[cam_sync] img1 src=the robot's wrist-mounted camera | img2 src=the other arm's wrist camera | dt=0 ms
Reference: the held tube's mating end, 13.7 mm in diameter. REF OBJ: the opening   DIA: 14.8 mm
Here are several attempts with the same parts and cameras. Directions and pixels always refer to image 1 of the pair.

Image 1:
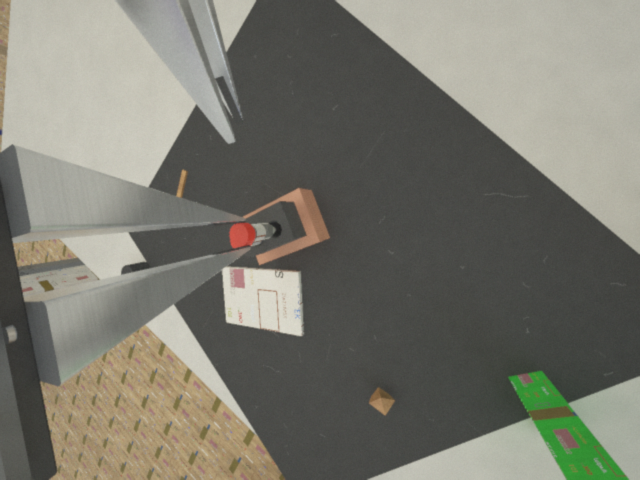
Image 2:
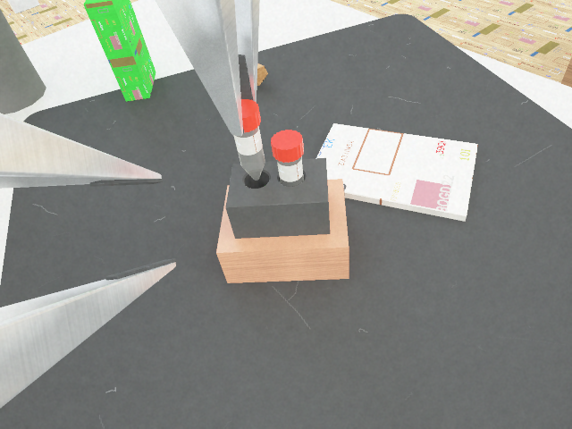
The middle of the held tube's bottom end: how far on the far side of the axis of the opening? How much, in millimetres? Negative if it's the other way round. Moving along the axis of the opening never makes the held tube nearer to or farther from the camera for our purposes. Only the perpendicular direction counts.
0.0
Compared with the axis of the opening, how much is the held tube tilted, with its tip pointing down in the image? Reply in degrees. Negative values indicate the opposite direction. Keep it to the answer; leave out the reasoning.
0.0
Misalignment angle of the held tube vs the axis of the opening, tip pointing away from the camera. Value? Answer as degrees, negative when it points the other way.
0.0
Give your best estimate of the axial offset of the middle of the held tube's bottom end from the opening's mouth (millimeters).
0.2

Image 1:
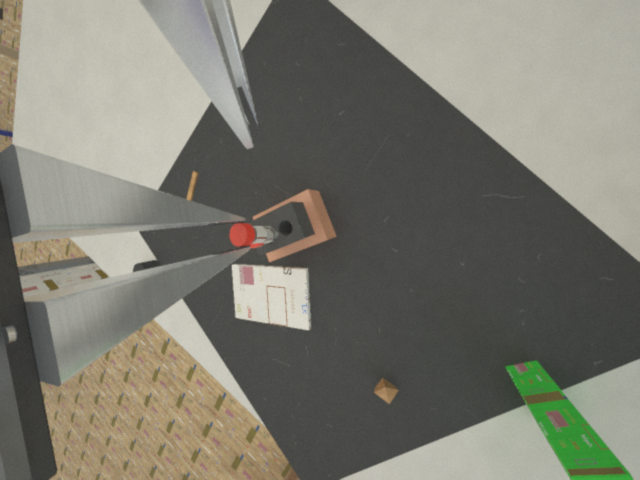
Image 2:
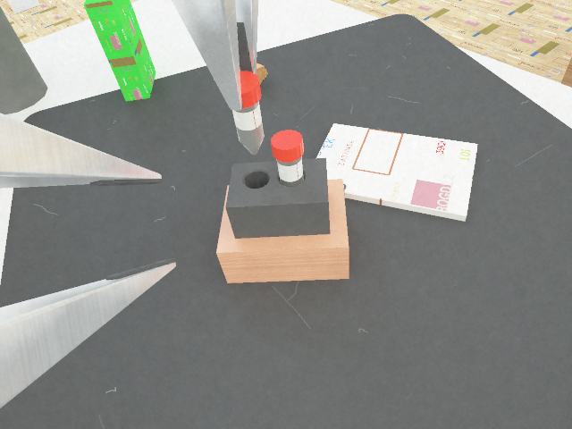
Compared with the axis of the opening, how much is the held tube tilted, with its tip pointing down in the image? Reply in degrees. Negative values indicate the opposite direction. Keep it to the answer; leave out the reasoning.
+6.1
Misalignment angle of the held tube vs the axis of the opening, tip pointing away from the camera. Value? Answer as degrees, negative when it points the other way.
-3.5
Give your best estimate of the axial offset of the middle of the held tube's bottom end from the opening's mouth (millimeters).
16.0
